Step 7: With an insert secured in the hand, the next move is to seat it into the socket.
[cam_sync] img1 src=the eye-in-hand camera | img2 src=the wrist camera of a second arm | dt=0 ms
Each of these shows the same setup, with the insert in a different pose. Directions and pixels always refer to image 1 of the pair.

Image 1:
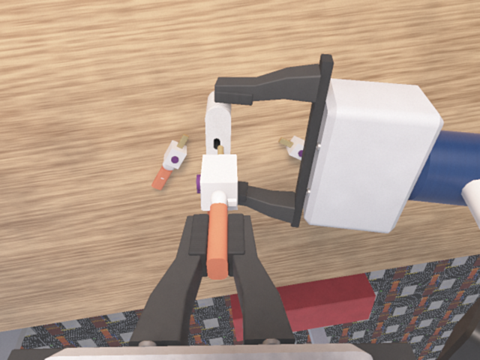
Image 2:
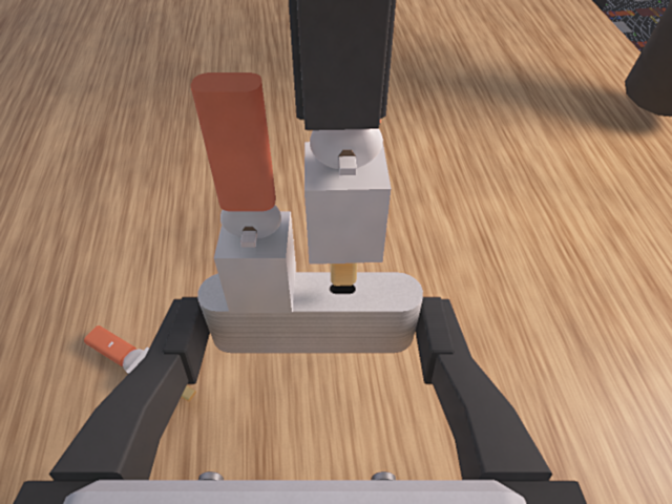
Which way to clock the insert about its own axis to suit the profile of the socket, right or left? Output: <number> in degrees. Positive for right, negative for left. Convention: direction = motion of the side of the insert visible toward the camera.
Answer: 2

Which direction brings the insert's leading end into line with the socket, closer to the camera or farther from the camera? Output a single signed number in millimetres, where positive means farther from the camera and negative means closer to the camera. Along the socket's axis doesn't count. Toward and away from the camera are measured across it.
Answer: 0.3

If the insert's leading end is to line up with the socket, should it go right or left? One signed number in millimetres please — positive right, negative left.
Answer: -2.6

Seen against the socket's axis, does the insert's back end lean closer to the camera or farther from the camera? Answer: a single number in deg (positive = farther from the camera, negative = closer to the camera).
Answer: 0

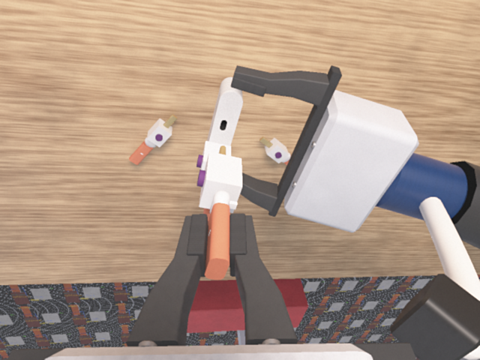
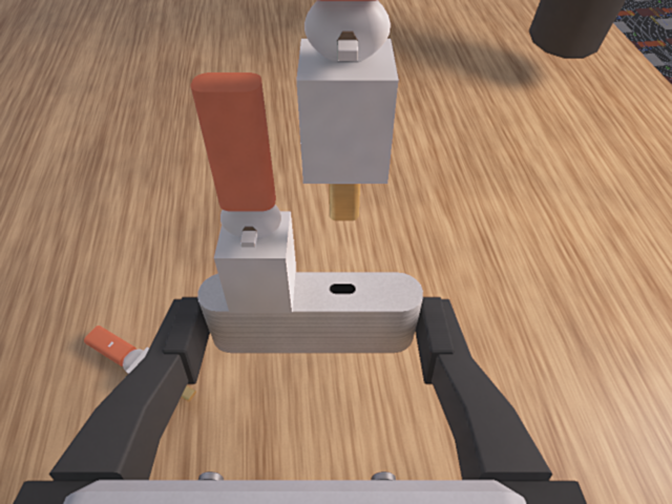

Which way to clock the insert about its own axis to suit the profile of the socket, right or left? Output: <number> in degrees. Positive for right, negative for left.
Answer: 0

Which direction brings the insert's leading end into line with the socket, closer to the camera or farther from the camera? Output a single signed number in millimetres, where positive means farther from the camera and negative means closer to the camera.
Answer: 0.0

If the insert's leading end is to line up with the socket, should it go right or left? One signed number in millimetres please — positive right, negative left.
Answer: 0.0

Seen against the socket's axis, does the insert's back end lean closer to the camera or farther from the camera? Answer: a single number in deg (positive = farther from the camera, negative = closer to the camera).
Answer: 0

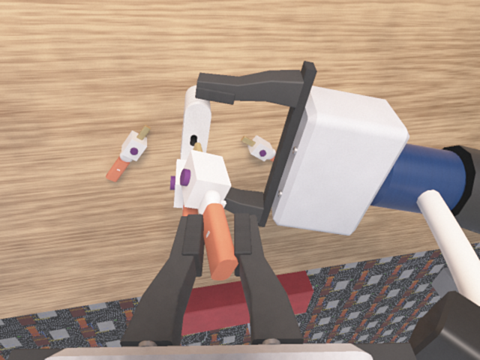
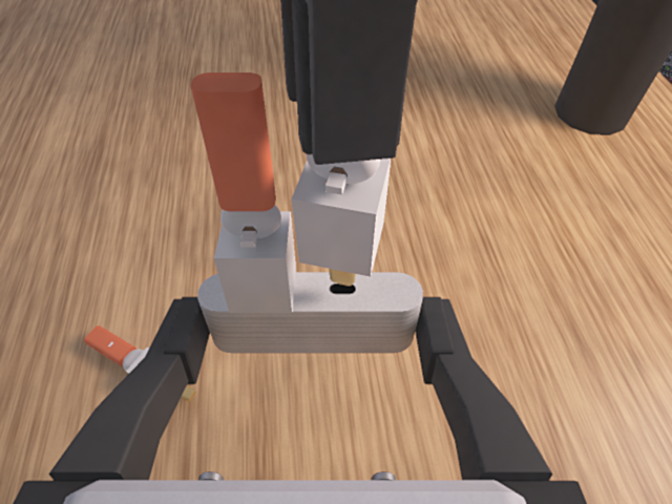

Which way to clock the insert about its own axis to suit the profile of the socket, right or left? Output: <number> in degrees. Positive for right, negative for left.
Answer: -14

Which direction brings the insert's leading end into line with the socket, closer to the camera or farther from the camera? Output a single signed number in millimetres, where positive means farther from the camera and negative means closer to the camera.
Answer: -0.3

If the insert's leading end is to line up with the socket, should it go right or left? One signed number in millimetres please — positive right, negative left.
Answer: -1.7

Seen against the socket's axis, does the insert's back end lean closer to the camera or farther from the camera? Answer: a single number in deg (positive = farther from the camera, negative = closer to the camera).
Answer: 1
